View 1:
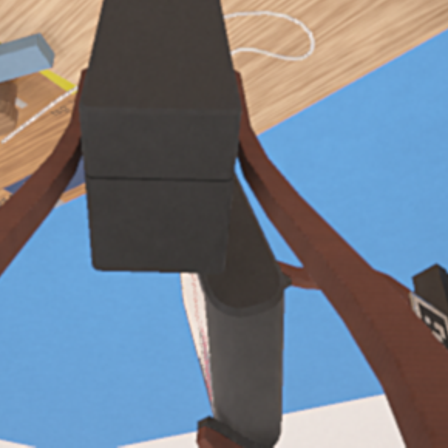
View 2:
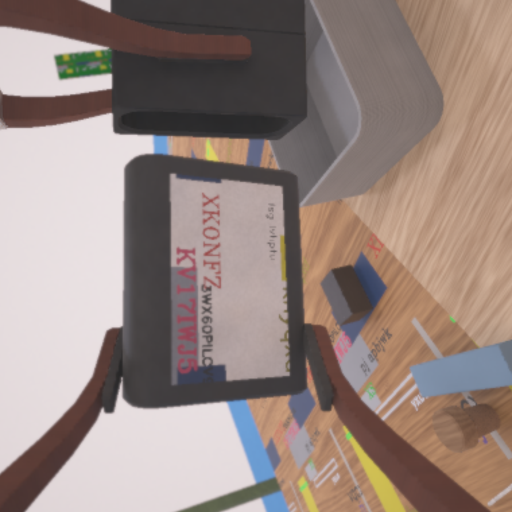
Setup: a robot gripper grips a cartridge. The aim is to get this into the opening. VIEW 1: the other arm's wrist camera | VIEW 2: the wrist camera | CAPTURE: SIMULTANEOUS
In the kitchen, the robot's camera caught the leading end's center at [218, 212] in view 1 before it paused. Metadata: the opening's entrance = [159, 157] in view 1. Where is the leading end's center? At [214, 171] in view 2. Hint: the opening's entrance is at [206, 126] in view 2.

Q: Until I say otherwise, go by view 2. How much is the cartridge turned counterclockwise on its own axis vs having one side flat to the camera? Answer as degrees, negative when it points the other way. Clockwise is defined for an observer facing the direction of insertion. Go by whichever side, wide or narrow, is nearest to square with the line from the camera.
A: -25

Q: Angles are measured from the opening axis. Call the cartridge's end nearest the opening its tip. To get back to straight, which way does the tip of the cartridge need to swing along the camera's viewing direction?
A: Toward the camera

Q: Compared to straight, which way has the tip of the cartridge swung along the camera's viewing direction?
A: Away from the camera

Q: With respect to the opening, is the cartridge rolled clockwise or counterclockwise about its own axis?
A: Clockwise

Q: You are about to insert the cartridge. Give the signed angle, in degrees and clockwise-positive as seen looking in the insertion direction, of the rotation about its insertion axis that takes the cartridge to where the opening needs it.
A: -13°

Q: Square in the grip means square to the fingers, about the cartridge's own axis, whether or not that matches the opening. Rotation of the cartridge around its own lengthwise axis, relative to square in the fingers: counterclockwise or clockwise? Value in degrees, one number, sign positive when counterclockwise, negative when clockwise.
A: -25

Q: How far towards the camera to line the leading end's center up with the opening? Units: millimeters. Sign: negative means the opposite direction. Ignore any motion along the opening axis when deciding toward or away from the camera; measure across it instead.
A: -14.2

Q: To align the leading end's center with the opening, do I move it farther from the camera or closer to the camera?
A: Farther

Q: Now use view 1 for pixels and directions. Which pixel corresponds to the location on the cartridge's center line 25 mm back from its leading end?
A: [222, 280]

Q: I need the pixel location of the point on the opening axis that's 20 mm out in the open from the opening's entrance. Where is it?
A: [158, 217]

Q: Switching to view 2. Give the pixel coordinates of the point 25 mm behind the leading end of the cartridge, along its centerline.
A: [216, 263]

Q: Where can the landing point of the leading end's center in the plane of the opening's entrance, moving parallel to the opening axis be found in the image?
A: [213, 109]

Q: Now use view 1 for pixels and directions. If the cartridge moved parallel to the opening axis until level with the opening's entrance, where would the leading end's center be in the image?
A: [223, 161]

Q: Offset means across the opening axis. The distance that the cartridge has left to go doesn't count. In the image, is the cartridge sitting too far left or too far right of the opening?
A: Right

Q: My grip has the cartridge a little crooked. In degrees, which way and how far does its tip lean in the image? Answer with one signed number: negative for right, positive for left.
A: 6°

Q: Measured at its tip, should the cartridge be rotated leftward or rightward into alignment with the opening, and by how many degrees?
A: Rightward, 6°
